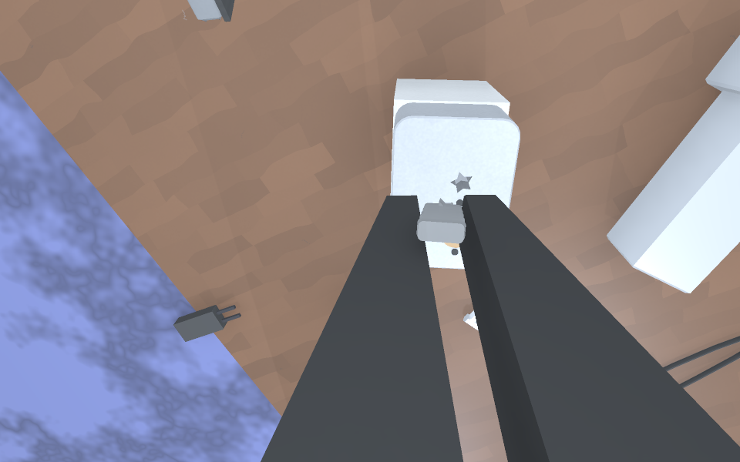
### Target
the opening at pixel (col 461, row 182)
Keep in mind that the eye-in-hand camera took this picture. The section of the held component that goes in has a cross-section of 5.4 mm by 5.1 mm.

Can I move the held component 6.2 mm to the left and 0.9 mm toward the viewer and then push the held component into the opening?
No. That move goes the wrong way. Swing the held component's rear end 16° away from the viewer, pivoting on its tip. Move the held component 6.2 mm to the right and 0.9 mm toward the viewer. Then slide it straight in.
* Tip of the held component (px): (443, 208)
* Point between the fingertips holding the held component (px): (437, 214)
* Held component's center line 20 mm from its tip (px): (441, 221)
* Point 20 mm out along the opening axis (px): (471, 212)
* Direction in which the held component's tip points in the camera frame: [0.16, -0.17, 0.97]
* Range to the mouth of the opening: 12.6 cm
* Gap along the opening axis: 11.8 mm
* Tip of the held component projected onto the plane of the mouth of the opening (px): (439, 191)
